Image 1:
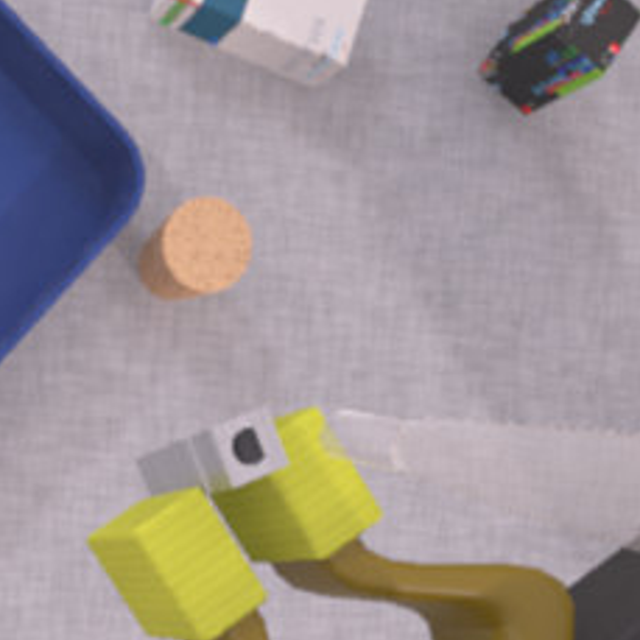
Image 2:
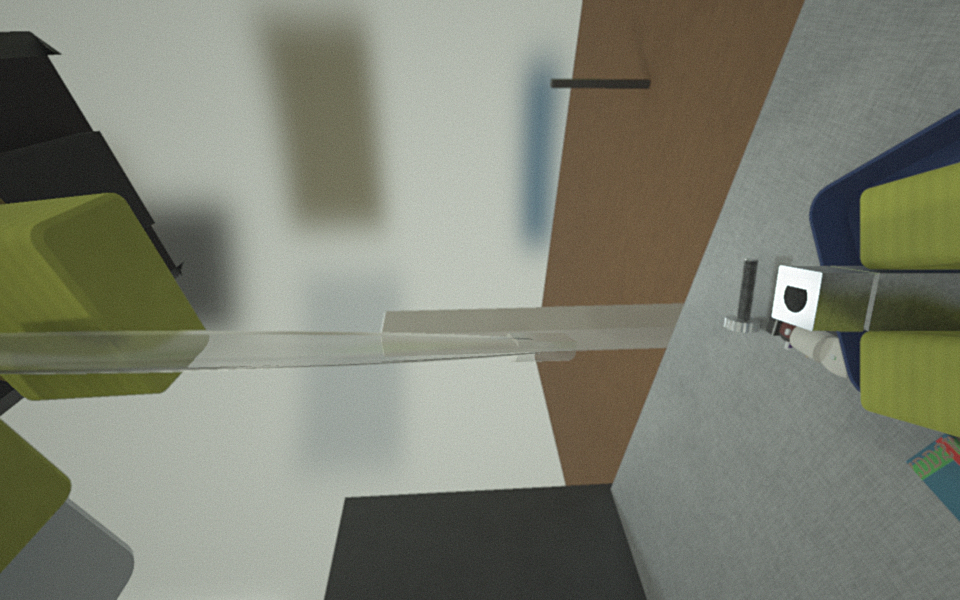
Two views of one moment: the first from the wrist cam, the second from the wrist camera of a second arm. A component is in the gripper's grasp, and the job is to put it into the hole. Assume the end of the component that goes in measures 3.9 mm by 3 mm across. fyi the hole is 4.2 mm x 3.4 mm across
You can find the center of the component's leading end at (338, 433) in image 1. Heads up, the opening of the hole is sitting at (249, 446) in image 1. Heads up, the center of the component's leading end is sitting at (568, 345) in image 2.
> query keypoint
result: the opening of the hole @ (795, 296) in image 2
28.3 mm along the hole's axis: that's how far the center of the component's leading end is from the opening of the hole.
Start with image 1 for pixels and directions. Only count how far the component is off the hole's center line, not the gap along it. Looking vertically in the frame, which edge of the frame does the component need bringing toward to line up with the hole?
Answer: The top edge
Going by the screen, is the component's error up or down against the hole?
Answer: The error is down on the screen.
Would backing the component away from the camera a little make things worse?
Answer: No
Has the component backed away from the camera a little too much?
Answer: No
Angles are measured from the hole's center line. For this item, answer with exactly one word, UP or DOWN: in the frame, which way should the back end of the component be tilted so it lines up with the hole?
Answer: UP
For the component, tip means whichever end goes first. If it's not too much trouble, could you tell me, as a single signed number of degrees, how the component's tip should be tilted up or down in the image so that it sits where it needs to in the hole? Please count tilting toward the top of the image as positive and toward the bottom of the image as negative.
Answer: -20.2°
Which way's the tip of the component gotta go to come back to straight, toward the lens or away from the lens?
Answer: Away
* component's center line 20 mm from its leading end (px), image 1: (545, 474)
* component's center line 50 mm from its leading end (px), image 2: (65, 351)
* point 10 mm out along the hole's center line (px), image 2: (714, 296)
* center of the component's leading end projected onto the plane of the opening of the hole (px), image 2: (793, 346)
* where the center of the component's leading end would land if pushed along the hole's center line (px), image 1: (202, 476)
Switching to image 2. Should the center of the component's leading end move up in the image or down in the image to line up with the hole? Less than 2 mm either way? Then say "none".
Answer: up
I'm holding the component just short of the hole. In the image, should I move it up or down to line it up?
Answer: up
